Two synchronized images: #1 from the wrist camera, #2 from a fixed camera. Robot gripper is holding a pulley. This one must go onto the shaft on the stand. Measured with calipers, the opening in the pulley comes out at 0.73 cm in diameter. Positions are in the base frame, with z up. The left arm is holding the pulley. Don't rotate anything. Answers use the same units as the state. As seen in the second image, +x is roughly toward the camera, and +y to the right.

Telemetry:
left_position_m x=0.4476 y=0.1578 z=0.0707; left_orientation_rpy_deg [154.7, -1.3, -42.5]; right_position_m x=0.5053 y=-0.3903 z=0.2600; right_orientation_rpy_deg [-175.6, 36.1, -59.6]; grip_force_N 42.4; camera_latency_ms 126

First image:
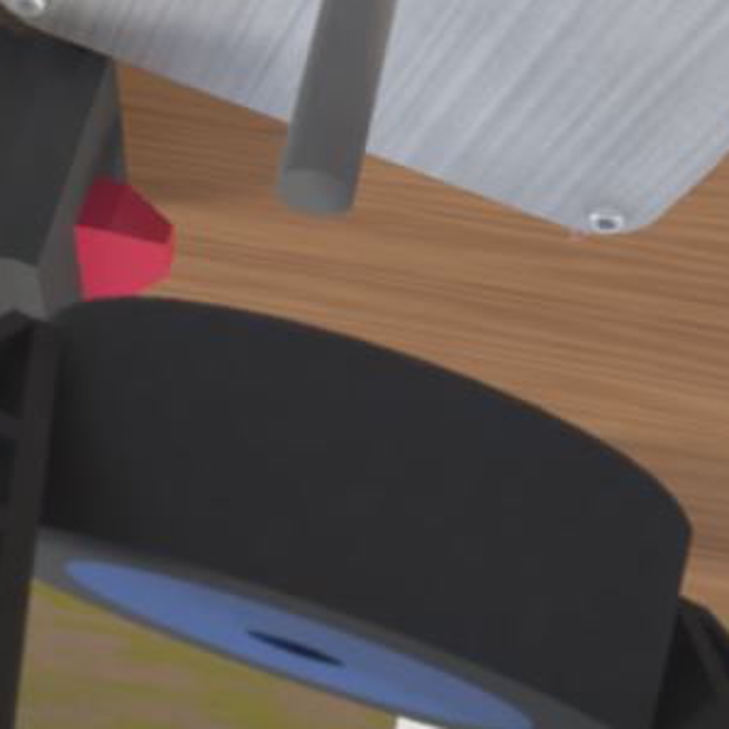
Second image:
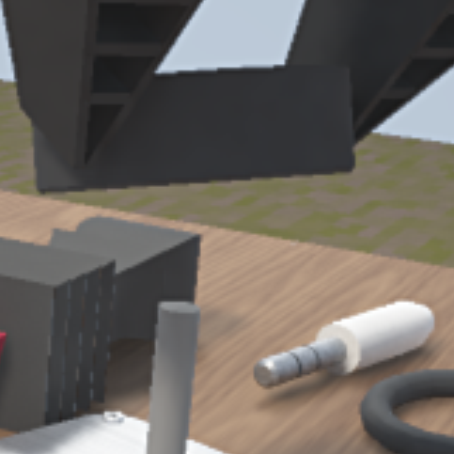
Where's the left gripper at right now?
x=0.4476 y=0.1578 z=0.0707
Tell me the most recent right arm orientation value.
[-175.6, 36.1, -59.6]
